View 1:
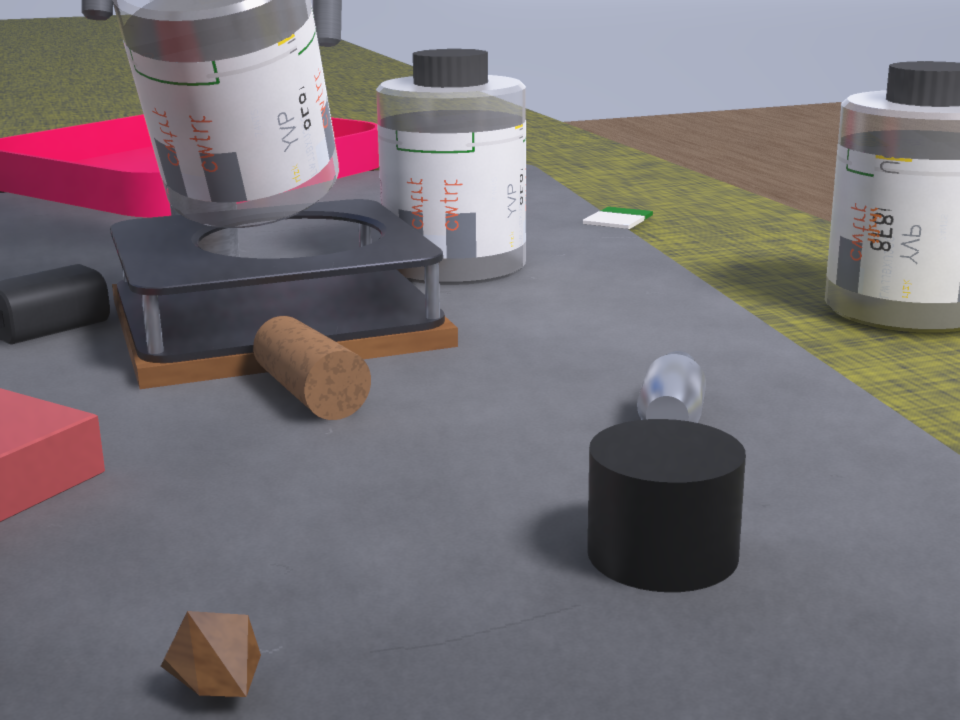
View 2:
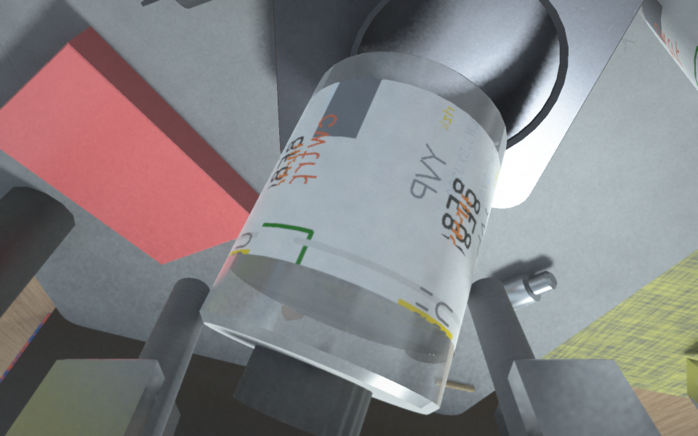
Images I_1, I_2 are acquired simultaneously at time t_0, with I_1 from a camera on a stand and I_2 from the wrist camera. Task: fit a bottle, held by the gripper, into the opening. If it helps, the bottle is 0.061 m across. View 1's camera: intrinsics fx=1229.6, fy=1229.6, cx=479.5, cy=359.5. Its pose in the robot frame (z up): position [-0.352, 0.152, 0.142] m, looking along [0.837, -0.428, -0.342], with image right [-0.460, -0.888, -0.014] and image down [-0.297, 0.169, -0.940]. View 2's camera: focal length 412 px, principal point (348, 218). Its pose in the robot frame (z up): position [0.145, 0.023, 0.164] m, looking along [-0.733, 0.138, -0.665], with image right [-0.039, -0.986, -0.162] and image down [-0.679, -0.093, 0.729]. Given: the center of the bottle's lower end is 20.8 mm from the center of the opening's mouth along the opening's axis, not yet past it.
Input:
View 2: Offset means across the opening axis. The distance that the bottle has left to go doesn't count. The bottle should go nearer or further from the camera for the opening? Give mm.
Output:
Nearer, 3.3 mm.

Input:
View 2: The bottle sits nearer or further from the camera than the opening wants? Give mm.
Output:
Further, 3.3 mm.

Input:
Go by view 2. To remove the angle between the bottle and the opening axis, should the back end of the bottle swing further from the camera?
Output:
No

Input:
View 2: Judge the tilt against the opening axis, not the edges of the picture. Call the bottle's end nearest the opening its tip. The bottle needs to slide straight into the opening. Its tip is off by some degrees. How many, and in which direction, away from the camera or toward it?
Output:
15.8 degrees, toward the camera.

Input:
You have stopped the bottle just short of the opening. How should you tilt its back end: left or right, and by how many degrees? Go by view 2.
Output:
Right, 13.1°

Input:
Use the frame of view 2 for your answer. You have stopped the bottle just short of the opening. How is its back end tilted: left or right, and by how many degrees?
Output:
Left, 13.1°
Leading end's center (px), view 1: (254, 182)
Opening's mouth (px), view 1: (290, 232)
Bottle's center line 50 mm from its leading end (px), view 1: (225, 52)
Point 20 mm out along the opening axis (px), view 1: (286, 179)
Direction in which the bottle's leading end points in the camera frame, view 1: [0.07, 0.76, 0.64]
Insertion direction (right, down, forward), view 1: [0.01, 0.94, 0.34]
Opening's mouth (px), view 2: (451, 83)
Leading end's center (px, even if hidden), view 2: (407, 126)
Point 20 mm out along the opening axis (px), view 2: (451, 116)
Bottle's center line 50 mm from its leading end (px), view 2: (352, 268)
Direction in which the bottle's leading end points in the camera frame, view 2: [0.35, -0.85, 0.39]
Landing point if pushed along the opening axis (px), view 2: (411, 92)
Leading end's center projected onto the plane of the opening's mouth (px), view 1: (258, 239)

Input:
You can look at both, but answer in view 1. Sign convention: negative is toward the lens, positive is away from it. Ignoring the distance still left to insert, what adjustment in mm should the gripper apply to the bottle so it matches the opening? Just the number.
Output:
7.9

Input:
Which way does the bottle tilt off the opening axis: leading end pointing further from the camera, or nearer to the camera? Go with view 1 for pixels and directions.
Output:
Further

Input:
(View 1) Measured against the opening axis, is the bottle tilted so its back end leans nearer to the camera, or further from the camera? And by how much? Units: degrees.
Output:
Nearer, 19.3 degrees
